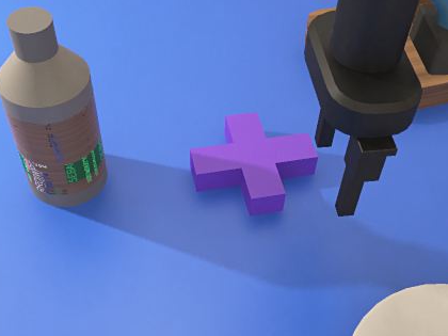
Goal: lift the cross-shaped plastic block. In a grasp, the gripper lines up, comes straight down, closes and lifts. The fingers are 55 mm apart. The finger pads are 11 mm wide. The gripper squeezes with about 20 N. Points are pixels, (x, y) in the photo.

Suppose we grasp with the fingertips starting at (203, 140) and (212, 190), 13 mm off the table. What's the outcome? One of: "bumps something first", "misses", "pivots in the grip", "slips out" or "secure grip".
secure grip
